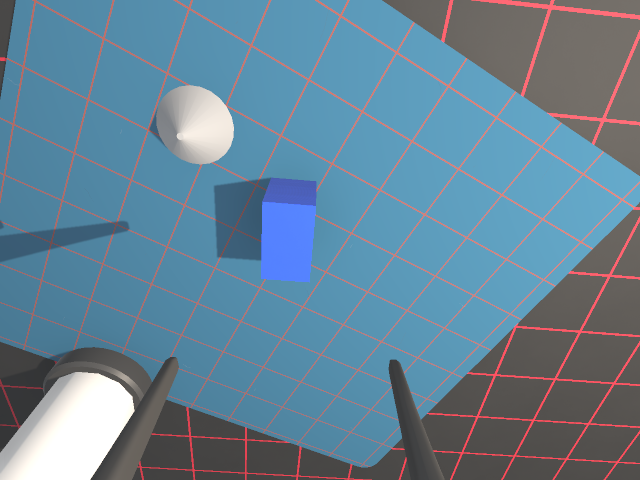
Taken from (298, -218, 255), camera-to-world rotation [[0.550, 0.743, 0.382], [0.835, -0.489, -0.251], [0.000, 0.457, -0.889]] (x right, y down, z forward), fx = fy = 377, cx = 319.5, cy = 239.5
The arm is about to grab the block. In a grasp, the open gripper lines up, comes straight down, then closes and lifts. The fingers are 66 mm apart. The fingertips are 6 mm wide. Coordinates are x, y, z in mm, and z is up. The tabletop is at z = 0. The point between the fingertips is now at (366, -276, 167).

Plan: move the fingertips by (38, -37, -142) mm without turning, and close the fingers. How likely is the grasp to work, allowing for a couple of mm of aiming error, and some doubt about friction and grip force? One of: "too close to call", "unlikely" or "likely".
too close to call

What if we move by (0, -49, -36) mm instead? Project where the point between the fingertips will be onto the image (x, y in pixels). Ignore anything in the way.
(198, 347)

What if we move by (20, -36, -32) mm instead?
(249, 371)
